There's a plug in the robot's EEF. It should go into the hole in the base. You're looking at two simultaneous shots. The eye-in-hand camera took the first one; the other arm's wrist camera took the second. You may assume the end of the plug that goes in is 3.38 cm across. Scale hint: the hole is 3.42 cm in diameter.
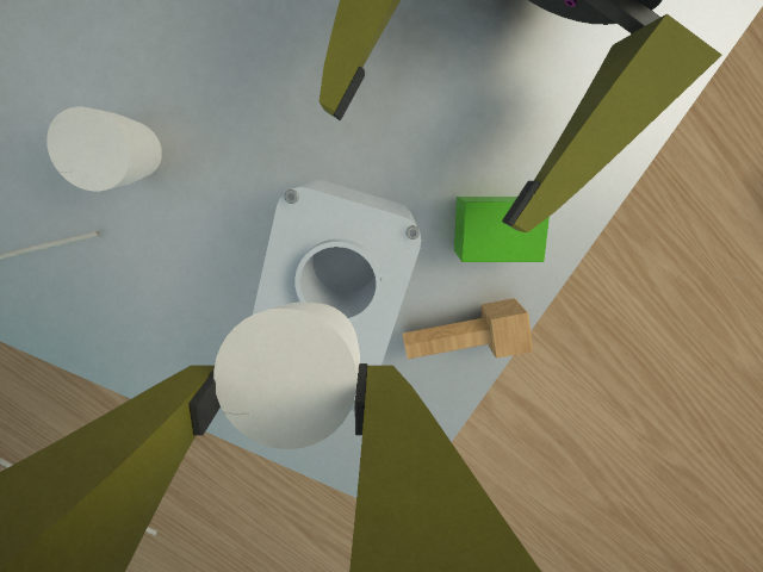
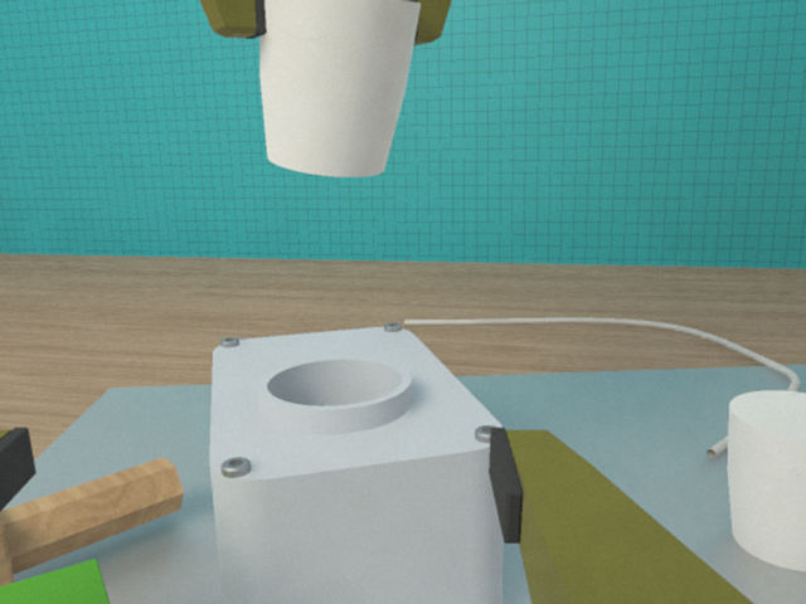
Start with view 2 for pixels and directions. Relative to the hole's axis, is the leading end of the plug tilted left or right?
Left
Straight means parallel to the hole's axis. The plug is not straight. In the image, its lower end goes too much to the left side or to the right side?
left
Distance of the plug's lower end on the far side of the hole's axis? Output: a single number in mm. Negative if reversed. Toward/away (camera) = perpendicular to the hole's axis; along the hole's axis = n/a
5
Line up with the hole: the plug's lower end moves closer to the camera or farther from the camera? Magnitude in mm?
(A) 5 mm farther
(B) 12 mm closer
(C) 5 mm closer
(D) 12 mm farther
C
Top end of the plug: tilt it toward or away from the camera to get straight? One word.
away
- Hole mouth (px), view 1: (338, 284)
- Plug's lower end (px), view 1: (315, 344)
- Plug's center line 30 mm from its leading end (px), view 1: (293, 370)
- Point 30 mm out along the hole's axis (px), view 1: (330, 307)
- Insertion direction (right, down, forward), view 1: [0.00, -0.30, 0.95]
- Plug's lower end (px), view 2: (326, 162)
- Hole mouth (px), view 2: (335, 380)
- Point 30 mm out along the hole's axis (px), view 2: (329, 264)
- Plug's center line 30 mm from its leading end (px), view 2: (338, 31)
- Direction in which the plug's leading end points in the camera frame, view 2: [-0.13, 0.91, 0.39]
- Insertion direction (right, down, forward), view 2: [0.02, 0.97, 0.24]
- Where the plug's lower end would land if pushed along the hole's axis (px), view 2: (337, 374)
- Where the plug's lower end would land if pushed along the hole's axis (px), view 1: (332, 292)
